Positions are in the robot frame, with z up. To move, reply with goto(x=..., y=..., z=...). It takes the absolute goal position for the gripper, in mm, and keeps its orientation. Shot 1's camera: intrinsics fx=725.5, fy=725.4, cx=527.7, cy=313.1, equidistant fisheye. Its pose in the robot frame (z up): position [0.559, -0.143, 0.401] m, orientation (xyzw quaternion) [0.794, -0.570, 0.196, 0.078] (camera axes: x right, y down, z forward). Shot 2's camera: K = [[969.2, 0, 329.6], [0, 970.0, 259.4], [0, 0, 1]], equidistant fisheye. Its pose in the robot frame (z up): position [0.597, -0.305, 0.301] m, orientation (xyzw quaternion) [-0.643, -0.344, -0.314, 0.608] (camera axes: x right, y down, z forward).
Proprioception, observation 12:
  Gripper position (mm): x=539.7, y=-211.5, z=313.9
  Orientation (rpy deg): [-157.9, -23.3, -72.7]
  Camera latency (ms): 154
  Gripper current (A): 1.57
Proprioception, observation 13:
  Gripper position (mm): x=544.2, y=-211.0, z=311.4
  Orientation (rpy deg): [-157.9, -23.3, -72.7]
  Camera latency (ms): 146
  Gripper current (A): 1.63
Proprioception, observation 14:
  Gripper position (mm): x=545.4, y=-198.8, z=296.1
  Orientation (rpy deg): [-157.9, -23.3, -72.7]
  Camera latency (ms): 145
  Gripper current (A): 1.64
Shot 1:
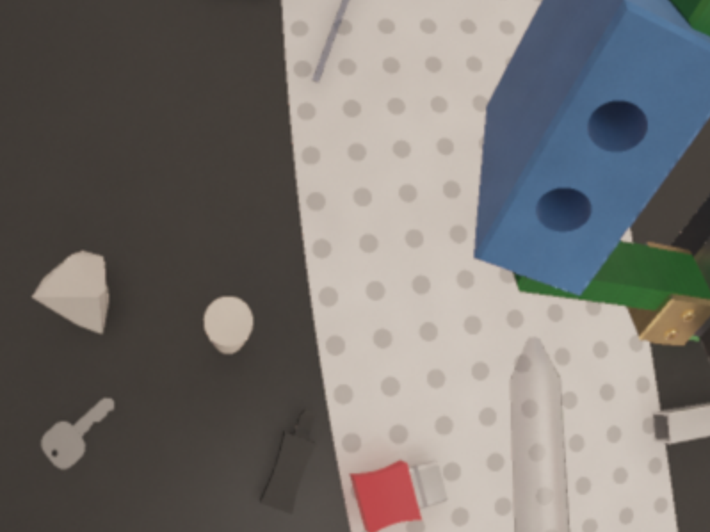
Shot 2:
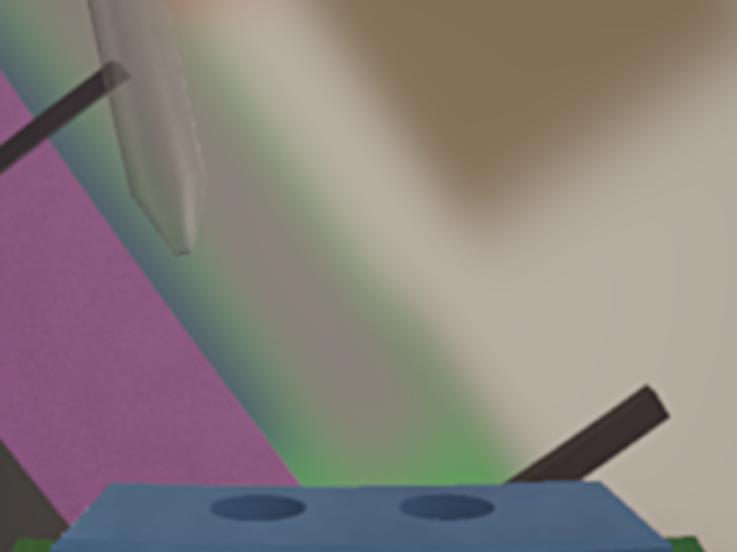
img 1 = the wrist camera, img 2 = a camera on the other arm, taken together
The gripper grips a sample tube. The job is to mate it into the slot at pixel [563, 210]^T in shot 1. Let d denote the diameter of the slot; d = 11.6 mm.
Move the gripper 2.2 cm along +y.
goto(x=545.4, y=-176.8, z=296.1)
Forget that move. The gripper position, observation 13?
x=544.2, y=-211.0, z=311.4
